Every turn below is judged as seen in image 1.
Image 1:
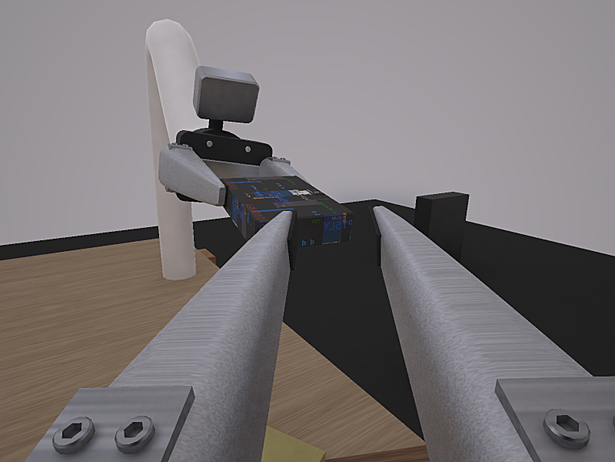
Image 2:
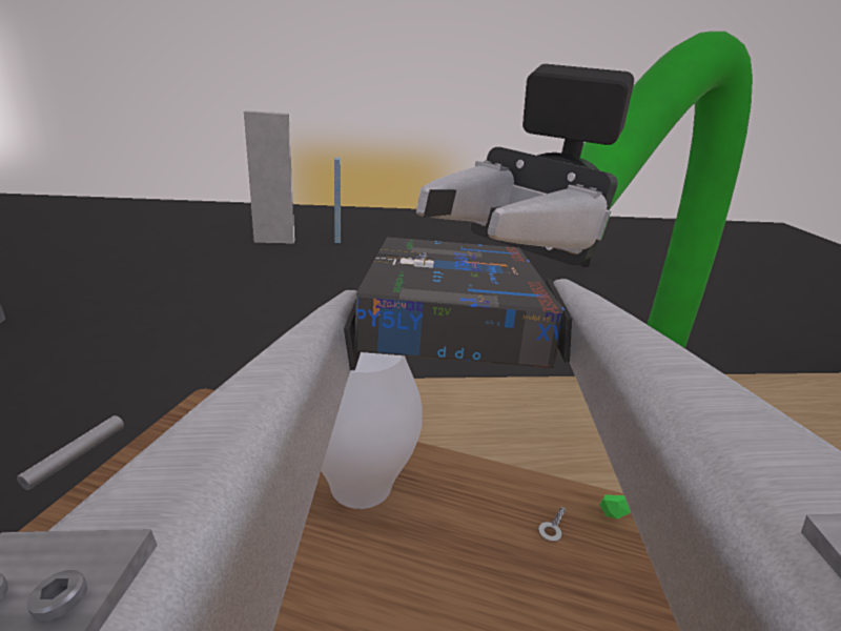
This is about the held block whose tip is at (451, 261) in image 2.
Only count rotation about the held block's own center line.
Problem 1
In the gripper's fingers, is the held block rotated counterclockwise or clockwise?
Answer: Counterclockwise
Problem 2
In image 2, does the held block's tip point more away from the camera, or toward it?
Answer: Away
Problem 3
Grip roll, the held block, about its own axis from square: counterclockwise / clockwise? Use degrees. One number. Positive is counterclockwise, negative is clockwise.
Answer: 8
